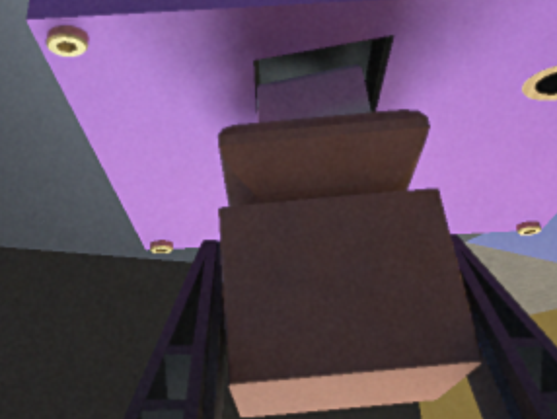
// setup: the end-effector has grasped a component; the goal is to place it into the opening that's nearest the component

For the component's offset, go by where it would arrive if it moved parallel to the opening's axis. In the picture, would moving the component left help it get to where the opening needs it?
No

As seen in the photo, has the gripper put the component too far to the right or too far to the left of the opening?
It has put it too far to the left.

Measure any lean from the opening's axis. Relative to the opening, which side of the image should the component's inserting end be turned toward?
Right
